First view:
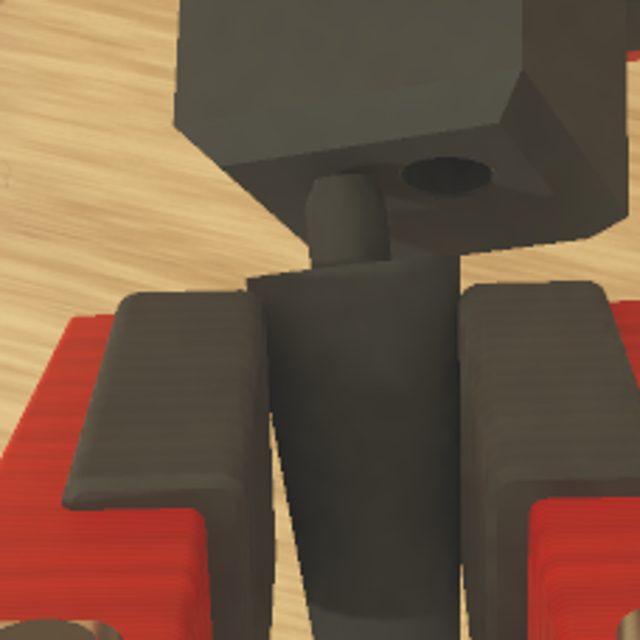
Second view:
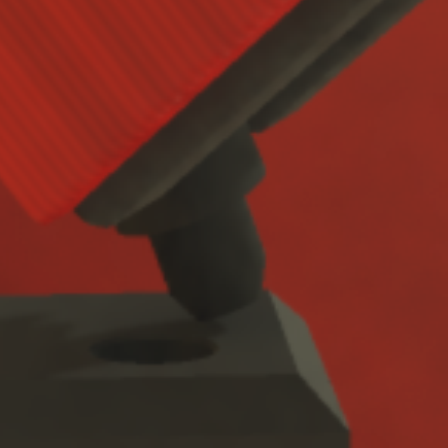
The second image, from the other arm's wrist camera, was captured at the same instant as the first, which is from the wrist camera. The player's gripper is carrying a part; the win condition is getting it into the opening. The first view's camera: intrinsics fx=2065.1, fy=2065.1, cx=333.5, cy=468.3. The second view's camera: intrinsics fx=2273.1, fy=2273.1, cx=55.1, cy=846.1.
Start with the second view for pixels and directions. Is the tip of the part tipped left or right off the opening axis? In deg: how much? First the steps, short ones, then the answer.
Tip at (228, 306)
10 mm back along its center line: (155, 101)
If it were straight, that would be at (230, 85)
The difference has a component of 75.6 px left
At about 21.94 px/mm, that's 75.6 / 21.94 = 3.4 mm
Its rear end leans asin(3.4 / 10) = 20° that way, so its tip points right
Answer: right, 20°
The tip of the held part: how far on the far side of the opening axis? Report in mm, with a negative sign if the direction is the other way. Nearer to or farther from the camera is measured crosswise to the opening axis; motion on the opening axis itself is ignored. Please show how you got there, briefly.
The second view: tip at (228, 306), opening at (154, 348)
The first view: tip at (342, 177), opening at (447, 178)
Let g be the gap along the axis, d the offset away from the second view's camera, and s the offset to the right in the second view
s ≈ 3.5 mm
In the second view it looks 1.9 mm out along the axis: 0.97 g + 0.23 d = 1.9
In the first view it looks -6.2 mm across the axis (right is positive): -0.95 d - 0.3 s = -6.2
Solving: g = 0.7 mm, d = 5.4 mm
Answer: +5.4
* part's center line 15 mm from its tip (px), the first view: (366, 428)
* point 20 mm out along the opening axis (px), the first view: (443, 498)
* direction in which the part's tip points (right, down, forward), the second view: [0.37, 0.85, 0.38]
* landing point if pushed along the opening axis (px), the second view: (228, 321)
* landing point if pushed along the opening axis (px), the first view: (342, 166)
